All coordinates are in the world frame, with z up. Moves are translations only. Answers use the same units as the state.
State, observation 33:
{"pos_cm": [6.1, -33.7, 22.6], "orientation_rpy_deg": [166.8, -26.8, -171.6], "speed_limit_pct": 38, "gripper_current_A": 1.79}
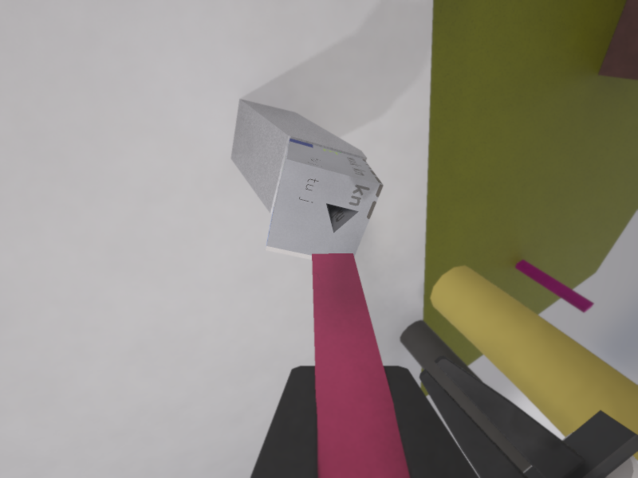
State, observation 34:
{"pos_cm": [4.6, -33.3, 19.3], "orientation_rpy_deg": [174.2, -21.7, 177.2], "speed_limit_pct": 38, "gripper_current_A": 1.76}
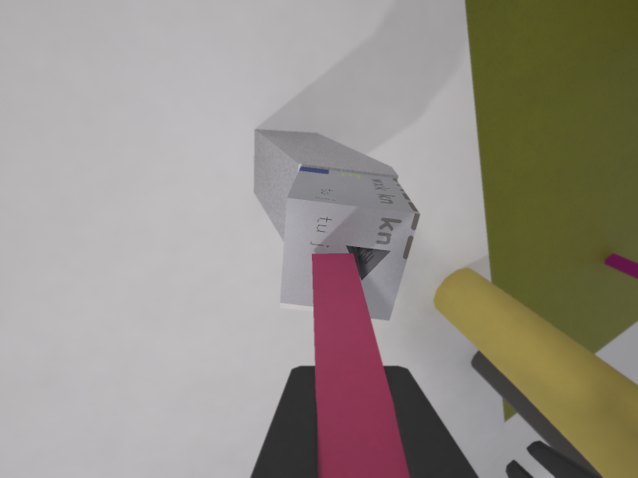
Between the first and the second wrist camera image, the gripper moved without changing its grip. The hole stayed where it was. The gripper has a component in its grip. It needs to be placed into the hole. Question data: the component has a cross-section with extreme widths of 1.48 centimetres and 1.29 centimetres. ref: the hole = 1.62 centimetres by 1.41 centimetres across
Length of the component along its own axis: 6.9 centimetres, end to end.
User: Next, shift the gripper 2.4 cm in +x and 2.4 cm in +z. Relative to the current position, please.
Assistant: [2.4, 0.0, 2.4]

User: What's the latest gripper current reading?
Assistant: 1.76 A
